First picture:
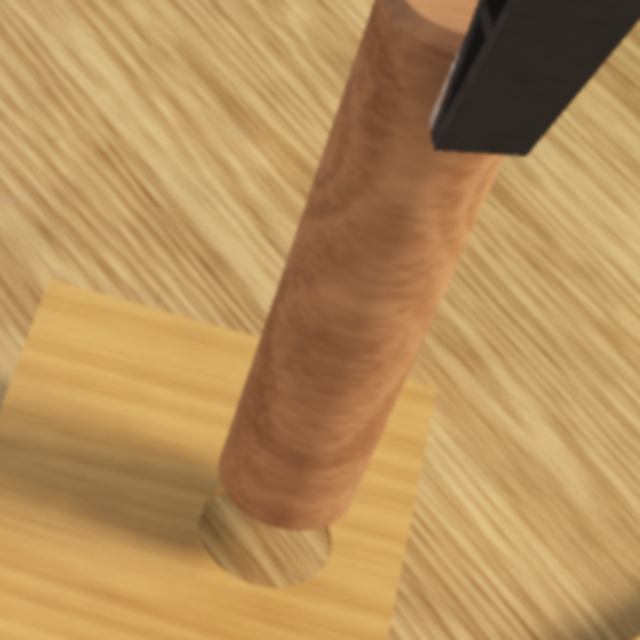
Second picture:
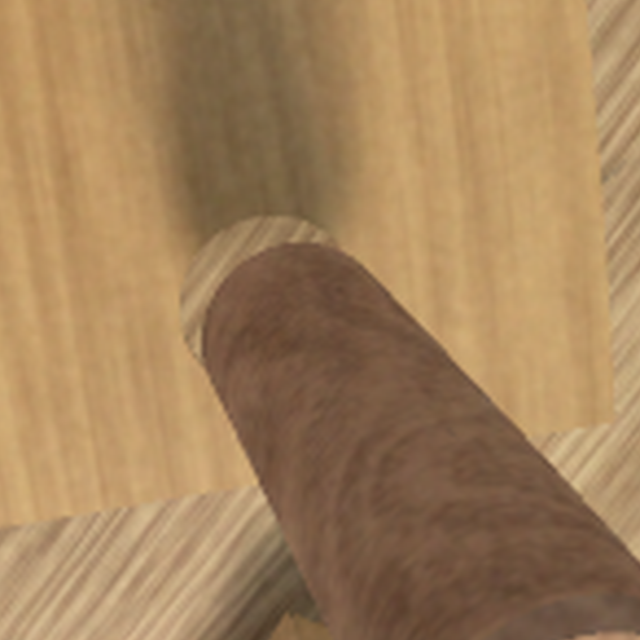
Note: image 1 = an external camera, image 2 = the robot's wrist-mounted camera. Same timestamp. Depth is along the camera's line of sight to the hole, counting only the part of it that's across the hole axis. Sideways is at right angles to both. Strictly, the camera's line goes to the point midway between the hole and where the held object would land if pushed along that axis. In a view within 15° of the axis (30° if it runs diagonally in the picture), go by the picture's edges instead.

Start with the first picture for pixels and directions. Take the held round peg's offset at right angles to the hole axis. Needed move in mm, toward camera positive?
1.2 mm

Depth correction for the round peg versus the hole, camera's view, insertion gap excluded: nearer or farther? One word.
nearer

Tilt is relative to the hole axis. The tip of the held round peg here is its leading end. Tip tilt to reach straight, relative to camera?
2° away from the camera.

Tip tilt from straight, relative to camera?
2° toward the camera.

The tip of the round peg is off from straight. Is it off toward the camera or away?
toward
